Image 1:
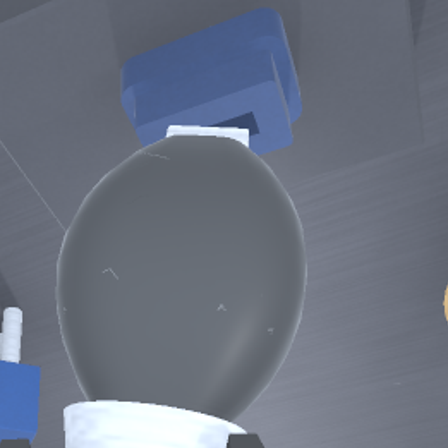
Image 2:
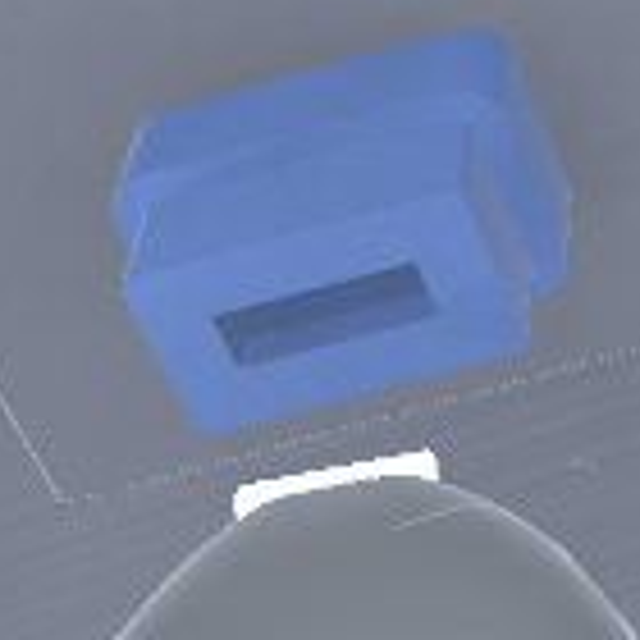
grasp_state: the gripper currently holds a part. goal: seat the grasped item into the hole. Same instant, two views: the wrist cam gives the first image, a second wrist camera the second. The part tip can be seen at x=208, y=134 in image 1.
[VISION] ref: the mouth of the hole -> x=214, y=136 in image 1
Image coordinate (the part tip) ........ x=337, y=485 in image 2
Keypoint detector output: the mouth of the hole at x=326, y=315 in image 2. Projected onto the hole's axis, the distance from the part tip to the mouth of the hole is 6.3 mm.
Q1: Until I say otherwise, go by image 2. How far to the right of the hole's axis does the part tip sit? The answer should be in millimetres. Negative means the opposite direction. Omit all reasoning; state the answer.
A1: 2.4
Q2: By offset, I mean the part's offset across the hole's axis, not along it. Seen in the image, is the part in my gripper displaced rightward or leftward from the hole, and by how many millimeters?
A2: Rightward, 2.4 mm
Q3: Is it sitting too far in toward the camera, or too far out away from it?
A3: Too far out away from it
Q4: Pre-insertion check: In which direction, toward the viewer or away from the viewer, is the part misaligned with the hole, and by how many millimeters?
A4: Away from the viewer, 5.8 mm
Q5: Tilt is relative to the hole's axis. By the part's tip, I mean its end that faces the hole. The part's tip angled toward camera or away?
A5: away
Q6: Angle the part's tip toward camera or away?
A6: toward
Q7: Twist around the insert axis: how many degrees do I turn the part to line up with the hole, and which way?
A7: 16.8°, counterclockwise
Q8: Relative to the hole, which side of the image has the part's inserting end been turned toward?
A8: Left
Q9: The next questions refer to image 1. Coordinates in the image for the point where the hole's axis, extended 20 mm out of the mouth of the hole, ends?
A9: x=224, y=245
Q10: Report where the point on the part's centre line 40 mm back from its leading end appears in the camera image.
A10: x=157, y=404
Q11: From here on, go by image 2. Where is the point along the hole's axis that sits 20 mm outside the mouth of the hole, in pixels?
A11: x=263, y=625
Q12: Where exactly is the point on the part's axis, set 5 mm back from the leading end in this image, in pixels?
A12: x=343, y=556
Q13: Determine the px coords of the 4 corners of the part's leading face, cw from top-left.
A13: x=241, y=486, x=429, y=450, x=431, y=485, x=245, y=522
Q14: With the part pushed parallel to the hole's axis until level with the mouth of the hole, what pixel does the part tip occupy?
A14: x=353, y=398
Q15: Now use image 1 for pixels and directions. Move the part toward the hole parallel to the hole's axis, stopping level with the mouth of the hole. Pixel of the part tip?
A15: x=206, y=101
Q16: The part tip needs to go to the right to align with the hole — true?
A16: Yes
